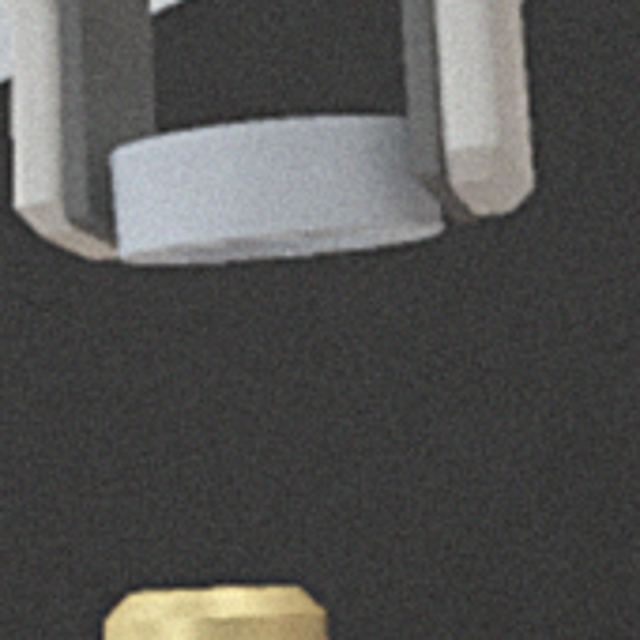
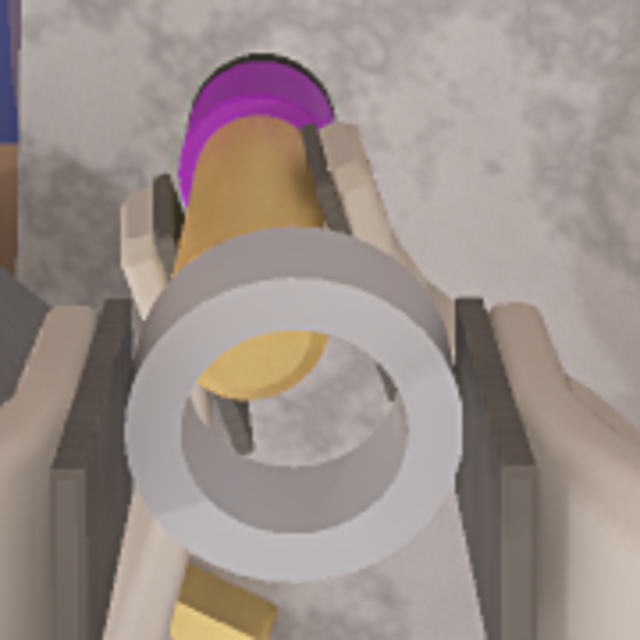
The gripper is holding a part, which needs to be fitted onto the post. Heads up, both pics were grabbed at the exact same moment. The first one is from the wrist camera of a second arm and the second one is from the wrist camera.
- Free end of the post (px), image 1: (214, 591)
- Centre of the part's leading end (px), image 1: (280, 247)
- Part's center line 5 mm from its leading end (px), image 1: (275, 188)
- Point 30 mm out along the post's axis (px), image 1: (198, 218)
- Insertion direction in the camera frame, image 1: [0.04, 0.99, -0.17]
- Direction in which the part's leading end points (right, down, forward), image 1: [0.09, 1.00, -0.01]
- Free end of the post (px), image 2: (247, 326)
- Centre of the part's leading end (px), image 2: (293, 371)
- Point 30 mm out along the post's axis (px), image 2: (237, 462)
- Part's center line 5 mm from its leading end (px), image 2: (294, 405)
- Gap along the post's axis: 2.85 cm
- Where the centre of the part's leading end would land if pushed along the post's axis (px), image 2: (293, 257)
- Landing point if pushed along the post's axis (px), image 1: (297, 589)
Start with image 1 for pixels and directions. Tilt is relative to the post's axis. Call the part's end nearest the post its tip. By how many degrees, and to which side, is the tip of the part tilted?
2° to the right
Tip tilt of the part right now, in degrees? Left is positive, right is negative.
-2°
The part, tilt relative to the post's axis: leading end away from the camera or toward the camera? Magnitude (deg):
Away, 9 degrees
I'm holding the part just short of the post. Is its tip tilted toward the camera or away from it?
Away from the camera.
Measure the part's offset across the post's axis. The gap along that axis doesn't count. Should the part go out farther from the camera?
No
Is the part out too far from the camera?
Yes
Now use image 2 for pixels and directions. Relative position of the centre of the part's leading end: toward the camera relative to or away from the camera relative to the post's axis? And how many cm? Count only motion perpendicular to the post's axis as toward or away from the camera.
Toward, 0.73 cm
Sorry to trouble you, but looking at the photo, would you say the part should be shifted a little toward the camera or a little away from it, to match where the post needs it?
away
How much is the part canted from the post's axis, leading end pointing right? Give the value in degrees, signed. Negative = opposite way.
-1
